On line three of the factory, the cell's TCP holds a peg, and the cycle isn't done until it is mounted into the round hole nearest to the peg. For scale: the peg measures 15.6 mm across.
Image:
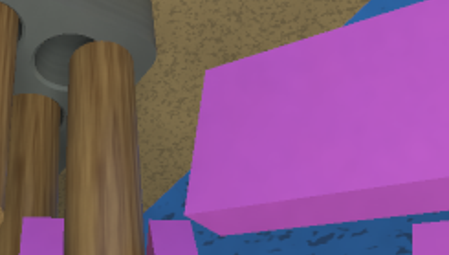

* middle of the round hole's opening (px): (70, 63)
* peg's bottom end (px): (101, 66)
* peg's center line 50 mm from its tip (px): (104, 237)
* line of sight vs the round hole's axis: 44°
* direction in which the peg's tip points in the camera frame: [0.03, -0.71, 0.70]
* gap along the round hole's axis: 0.6 mm
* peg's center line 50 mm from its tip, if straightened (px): (106, 245)
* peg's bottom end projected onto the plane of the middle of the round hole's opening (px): (101, 64)
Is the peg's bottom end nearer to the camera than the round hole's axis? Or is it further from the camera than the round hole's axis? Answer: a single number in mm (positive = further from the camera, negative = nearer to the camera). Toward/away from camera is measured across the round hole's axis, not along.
0.3
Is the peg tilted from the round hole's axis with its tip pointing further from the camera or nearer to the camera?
further
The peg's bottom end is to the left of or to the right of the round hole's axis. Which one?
right
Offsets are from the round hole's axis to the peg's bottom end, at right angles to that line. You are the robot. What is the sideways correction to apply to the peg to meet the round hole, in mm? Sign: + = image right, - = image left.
-7.4 mm
